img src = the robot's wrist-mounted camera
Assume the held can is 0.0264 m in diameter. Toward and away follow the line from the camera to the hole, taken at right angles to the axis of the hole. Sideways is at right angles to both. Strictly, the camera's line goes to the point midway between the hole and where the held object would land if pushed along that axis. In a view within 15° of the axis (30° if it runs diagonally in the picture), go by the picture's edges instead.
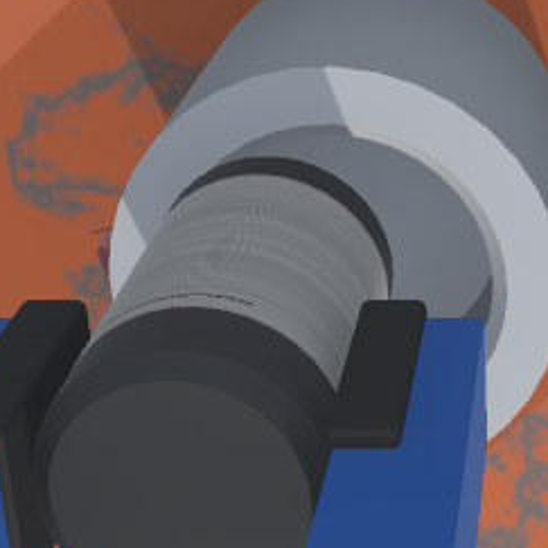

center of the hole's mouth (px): (337, 288)
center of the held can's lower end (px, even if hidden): (278, 262)
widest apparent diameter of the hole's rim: 313 px
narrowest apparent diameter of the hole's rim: 281 px
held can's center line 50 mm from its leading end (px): (190, 473)
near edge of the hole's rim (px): (389, 151)
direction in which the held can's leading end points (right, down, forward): [0.00, -0.44, 0.90]
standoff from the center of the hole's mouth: 0.1 mm
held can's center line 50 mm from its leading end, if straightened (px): (190, 473)
